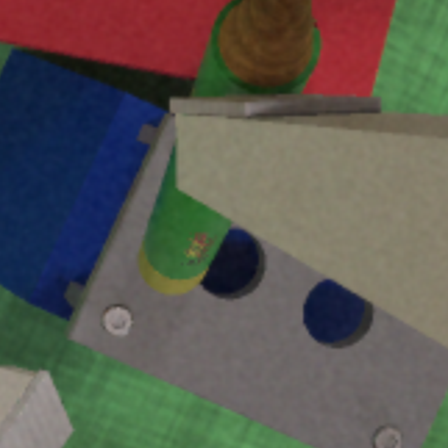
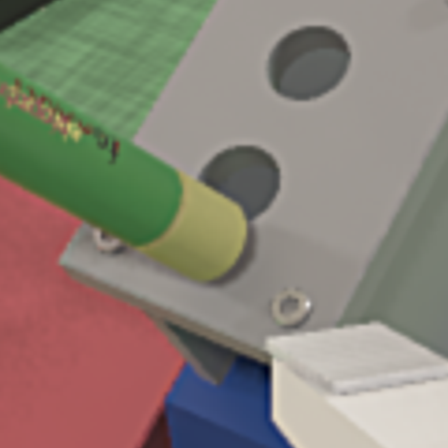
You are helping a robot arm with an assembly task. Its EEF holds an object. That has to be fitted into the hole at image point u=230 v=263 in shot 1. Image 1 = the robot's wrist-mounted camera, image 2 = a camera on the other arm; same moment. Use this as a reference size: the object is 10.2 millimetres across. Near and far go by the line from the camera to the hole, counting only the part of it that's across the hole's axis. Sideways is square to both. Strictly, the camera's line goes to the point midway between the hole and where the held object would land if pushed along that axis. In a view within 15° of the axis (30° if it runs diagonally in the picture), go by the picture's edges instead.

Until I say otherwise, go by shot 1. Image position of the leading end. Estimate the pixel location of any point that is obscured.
[171, 261]

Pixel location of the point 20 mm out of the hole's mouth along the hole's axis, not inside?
[257, 280]

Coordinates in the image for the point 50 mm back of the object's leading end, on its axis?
[205, 183]

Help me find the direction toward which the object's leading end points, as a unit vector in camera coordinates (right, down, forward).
[-0.02, 0.26, 0.97]

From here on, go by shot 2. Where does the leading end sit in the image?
[215, 242]

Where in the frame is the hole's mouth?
[237, 184]

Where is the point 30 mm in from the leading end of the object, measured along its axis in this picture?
[43, 145]

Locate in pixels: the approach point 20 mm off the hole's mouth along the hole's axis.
[181, 100]

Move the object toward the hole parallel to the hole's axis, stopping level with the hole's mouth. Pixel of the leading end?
[224, 254]

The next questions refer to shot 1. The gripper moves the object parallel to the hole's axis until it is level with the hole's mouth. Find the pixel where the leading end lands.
[168, 259]

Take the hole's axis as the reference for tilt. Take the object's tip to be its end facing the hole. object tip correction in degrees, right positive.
-4

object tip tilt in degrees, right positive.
4

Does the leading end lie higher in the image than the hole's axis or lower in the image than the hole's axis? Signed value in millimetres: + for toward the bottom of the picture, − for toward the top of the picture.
-0.7

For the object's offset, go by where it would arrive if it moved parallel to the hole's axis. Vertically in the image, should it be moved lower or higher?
Lower

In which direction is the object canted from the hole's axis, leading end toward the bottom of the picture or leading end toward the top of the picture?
down

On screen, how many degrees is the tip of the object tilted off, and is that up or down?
18°, down

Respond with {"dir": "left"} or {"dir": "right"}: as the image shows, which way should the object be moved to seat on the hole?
{"dir": "right"}

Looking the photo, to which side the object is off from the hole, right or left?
Left
